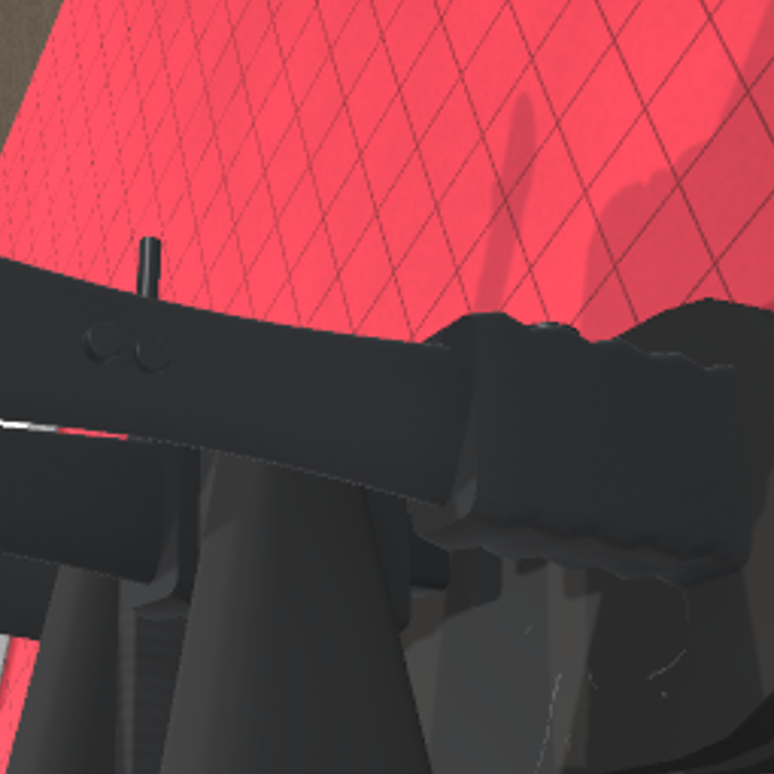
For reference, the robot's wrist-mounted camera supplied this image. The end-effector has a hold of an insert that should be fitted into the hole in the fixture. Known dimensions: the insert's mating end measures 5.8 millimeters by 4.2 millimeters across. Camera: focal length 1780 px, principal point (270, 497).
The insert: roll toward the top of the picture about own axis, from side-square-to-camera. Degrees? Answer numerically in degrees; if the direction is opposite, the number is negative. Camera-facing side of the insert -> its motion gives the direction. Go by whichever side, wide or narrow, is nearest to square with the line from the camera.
17

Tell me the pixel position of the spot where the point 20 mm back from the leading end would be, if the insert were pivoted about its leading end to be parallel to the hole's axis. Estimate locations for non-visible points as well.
(188, 518)

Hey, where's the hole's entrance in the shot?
(485, 565)

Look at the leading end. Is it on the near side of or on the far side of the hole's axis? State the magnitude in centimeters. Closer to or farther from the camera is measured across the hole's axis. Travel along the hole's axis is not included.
0.00 cm

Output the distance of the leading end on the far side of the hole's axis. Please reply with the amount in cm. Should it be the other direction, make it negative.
0.00

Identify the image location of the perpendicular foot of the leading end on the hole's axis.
(432, 557)

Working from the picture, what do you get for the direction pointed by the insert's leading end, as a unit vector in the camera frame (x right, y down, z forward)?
[0.81, 0.14, 0.56]

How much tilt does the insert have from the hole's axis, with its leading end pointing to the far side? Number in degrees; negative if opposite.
10

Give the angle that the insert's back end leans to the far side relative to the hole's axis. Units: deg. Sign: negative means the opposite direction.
-10

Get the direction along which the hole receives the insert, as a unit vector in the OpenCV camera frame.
[0.90, 0.15, 0.41]

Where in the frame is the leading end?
(431, 557)

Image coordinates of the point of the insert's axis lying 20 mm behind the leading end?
(210, 522)

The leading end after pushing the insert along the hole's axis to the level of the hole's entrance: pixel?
(485, 566)
